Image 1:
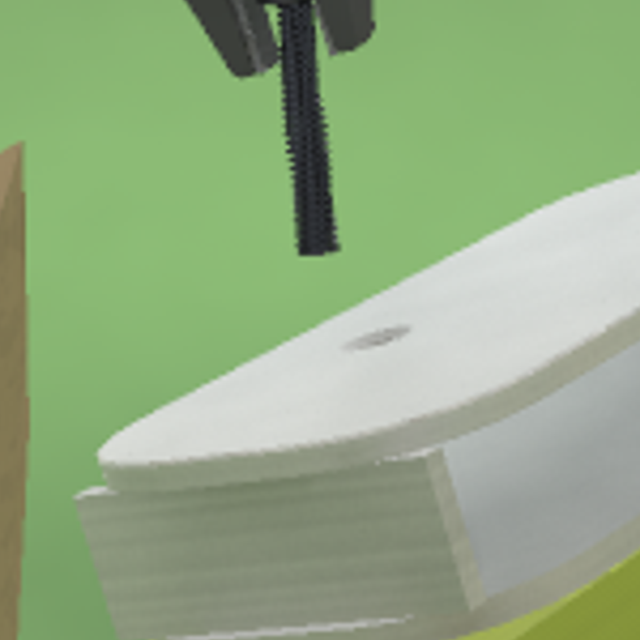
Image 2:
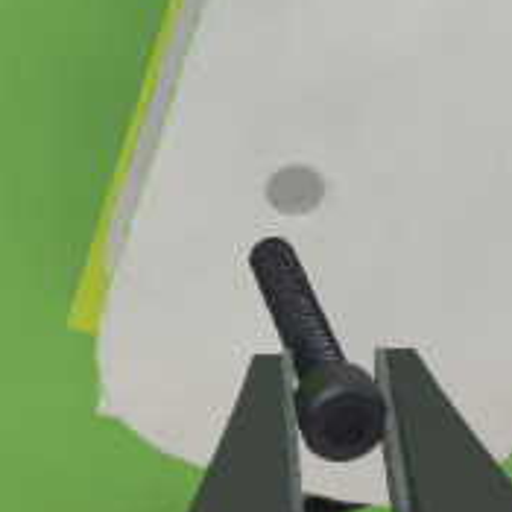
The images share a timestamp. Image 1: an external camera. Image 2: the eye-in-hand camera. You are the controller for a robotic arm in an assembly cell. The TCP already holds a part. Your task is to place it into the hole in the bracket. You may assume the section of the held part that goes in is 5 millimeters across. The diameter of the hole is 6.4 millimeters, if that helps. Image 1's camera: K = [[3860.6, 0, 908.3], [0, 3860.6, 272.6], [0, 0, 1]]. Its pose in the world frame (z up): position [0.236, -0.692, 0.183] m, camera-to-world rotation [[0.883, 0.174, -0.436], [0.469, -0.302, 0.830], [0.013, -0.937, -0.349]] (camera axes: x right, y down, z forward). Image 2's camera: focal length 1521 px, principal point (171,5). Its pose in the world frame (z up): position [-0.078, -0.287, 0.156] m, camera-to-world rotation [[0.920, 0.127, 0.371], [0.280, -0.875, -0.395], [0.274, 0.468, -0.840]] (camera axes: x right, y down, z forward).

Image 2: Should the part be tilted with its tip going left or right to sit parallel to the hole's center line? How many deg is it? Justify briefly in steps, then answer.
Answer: Tip at (271,256)
30 mm back along its center line: (340,413)
If it were straight, that would be at (287,448)
The difference has a component of 56.4 px right
At about 11.52 px/mm, that's 56.4 / 11.52 = 4.9 mm
Its tail end leans asin(4.9 / 30) = 9° that way, so its tip points left
Answer: 9° right

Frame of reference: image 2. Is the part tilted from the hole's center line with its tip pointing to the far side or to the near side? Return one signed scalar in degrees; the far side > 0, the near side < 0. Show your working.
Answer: Tip at (271,256)
30 mm back along its center line: (340,413)
If it were straight, that would be at (287,448)
The difference has a component of 25.8 px to the near side
At about 9.17 px/mm, that's 25.8 / 9.17 = 2.8 mm
Its tail end leans asin(2.8 / 30) = 5° that way, so its tip points to the far side
Answer: 5

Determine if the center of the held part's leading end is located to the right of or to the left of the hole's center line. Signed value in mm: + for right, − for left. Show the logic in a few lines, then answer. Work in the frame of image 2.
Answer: Tip at (271,256), hole at (295,195)
Gap along the axis ≈ 10.9 mm
Pushed straight in, it lands at (267,202)
Its miss has a component of 28.9 px left
Scale that way ≈ 8.97 px/mm
Offset = 28.9 / 8.97 = 3.2 mm
Answer: -3.2

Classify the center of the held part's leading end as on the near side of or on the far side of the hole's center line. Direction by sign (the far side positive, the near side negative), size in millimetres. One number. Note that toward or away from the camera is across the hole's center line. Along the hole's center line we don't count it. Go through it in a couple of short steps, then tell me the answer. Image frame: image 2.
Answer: Image 2: tip at (271,256), hole at (295,195)
Image 1: tip at (318,253), hole at (375,338)
Let g be the gap along the axis, d the offset away from image 2's camera, and s the offset to the right in image 2
s ≈ -3.2 mm
In image 2 it looks 6.0 mm out along the axis: 0.52 g + 0.85 d + 0.02 s = 6.0
In image 1 it looks 10.8 mm out along the axis: 0.98 g - 0.17 d - 0.05 s = 10.8
Solving: g = 10.9 mm, d = 0.4 mm
Answer: 0.4
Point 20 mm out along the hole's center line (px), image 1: (323,166)
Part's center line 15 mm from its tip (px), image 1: (304,117)
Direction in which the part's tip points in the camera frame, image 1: [0.08, 0.99, 0.13]
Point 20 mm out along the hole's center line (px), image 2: (307,300)
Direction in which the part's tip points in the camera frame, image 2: [-0.14, -0.30, 0.94]
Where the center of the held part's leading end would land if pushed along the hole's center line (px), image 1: (346,346)

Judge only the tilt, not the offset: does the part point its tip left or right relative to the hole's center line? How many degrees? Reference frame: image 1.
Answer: 11° left

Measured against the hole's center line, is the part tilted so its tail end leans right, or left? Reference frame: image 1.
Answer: Right
